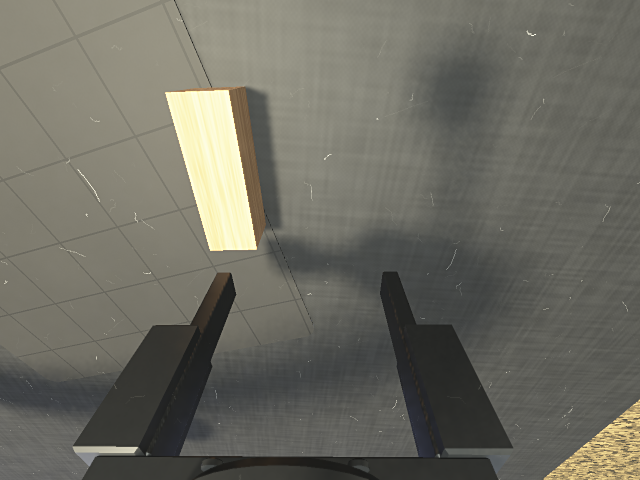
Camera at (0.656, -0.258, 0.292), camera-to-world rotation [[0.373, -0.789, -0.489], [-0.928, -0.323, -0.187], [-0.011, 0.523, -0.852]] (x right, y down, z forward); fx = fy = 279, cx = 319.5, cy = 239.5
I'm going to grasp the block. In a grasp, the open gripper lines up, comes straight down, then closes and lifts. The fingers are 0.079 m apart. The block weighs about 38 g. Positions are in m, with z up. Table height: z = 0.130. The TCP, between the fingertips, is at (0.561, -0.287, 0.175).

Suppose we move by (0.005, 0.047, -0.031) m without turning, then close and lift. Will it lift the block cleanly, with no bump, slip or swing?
Yes

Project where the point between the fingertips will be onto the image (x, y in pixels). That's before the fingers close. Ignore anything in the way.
(239, 219)

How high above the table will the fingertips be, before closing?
0.014 m

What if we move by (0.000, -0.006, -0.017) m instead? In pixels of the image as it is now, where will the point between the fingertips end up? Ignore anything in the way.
(317, 266)

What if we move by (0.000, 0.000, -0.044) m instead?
(310, 239)

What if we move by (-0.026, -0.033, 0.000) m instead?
(343, 328)

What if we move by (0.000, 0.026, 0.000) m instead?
(261, 267)
